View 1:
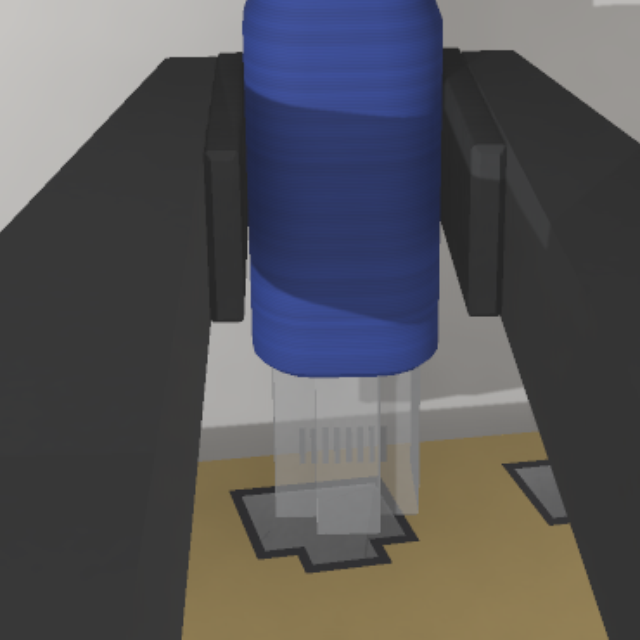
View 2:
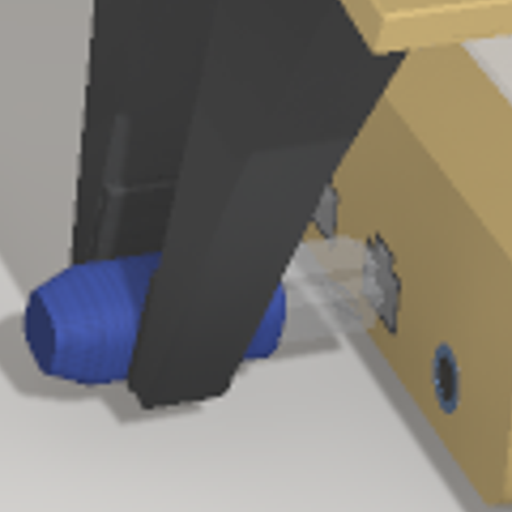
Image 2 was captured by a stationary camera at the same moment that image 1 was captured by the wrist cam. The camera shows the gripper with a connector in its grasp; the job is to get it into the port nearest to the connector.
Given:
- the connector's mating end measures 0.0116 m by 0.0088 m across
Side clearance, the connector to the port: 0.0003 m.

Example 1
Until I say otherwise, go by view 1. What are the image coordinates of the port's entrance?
[322, 515]
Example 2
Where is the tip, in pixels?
[345, 492]
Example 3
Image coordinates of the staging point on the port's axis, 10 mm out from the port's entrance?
[336, 409]
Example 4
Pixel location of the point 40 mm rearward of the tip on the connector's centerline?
[341, 35]
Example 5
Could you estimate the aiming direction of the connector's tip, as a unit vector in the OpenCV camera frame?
[0.02, 0.96, 0.28]
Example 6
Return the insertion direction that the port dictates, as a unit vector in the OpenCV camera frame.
[-0.10, 0.96, 0.25]
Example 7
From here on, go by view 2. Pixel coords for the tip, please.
[362, 281]
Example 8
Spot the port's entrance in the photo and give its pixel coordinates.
[381, 286]
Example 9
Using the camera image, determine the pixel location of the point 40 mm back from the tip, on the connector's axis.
[92, 324]
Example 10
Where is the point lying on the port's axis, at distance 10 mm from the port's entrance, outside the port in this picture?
[311, 292]
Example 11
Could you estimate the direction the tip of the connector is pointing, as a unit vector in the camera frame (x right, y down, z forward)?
[0.94, -0.14, 0.29]
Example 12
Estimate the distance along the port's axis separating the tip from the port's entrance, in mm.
2.1 mm
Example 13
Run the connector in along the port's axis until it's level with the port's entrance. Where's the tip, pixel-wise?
[376, 280]
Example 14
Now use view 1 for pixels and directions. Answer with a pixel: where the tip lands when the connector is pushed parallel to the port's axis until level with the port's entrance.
[342, 513]
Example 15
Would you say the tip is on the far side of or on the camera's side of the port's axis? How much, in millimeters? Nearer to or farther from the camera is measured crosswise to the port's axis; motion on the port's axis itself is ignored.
far side, 0.7 mm
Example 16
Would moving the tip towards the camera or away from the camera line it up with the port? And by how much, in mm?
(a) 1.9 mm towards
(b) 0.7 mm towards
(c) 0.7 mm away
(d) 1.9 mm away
b
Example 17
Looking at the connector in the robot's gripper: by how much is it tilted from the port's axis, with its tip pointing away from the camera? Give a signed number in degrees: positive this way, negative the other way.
+3
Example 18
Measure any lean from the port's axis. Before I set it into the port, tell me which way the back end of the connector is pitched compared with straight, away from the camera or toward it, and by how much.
Toward the camera by 3°
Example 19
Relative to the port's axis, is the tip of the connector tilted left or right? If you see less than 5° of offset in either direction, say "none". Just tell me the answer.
right
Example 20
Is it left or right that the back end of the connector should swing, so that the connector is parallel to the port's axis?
right
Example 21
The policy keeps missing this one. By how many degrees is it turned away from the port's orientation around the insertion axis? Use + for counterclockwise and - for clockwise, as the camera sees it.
-17°
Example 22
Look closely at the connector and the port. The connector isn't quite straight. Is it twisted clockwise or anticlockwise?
clockwise
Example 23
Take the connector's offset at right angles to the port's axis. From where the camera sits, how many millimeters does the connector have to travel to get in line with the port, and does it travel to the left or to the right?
1.6 mm, to the left
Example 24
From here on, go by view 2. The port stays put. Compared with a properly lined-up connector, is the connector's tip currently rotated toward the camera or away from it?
The tip is rotated 6° away from the camera.
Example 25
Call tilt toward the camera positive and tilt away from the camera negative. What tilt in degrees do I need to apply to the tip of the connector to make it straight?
+6°
